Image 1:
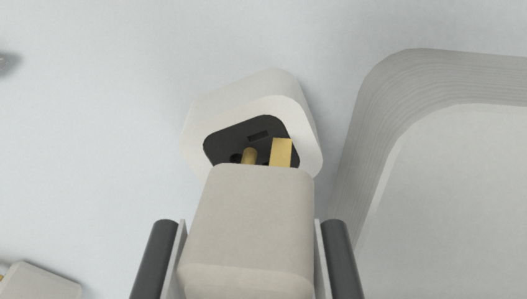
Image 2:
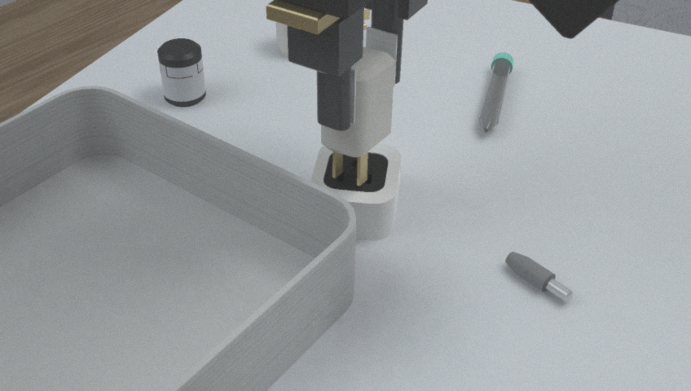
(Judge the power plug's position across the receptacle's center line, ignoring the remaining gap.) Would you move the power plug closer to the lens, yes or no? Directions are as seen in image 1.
No

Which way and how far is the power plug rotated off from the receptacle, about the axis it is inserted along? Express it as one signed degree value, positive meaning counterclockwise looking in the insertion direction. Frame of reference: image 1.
-23.3°

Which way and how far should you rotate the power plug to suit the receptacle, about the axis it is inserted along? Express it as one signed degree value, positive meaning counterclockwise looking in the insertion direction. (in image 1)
+23.3°

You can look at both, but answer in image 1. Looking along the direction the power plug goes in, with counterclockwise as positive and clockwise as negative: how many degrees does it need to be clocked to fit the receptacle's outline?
23.3°

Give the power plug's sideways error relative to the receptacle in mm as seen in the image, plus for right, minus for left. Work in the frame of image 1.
+5.3 mm

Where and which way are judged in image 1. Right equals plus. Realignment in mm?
-5.3 mm

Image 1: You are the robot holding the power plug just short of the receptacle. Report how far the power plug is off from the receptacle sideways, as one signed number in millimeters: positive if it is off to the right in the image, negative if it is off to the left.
+5.3 mm

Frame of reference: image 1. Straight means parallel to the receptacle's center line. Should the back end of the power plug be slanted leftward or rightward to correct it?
It should be slanted rightward.

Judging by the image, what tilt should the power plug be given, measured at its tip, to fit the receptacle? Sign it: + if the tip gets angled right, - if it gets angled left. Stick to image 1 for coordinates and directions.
-6.3°

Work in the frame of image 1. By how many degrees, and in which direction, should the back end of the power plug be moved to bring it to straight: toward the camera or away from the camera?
3.6°, toward the camera

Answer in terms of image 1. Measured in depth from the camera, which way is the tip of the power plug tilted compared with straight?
Toward the camera

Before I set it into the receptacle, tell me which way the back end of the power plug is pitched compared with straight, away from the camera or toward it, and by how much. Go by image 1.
Away from the camera by 3.6°
